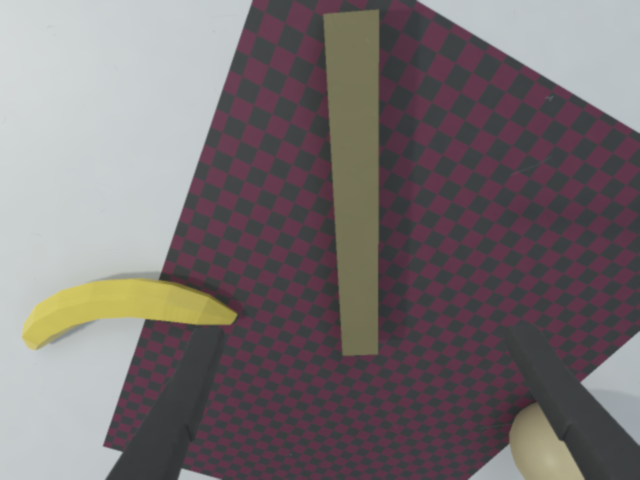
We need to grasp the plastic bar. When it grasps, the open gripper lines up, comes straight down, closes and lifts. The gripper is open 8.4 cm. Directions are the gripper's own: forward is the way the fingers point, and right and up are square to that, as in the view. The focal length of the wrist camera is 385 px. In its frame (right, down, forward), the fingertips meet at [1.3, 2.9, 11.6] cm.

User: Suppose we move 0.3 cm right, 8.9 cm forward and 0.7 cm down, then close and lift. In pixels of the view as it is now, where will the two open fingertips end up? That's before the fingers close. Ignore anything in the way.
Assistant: [272, 225] and [436, 223]

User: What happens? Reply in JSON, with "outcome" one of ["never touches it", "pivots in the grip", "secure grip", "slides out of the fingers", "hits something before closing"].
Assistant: {"outcome": "never touches it"}

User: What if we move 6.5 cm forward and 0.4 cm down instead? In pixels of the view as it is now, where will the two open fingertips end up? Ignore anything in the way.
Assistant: [259, 243] and [444, 241]

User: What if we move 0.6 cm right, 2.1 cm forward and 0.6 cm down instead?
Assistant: [258, 307] and [494, 305]

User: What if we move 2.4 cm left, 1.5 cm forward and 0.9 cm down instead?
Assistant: [171, 325] and [411, 323]

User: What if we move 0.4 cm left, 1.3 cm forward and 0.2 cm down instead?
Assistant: [221, 313] and [473, 311]

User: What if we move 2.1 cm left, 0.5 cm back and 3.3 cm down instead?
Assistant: [173, 422] and [426, 421]

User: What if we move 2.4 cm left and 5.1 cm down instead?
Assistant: [178, 441] and [407, 441]
